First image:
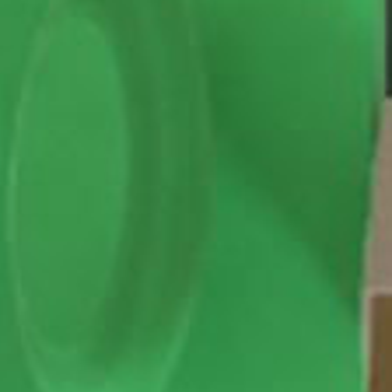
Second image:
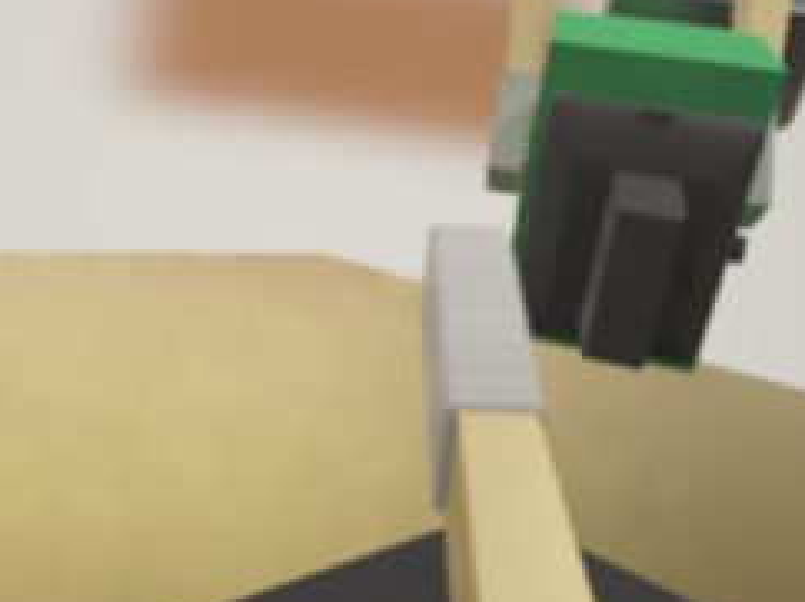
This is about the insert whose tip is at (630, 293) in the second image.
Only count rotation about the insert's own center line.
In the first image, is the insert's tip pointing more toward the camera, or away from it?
Away
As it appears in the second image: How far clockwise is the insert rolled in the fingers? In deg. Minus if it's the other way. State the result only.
1.4
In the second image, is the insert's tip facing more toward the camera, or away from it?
Toward
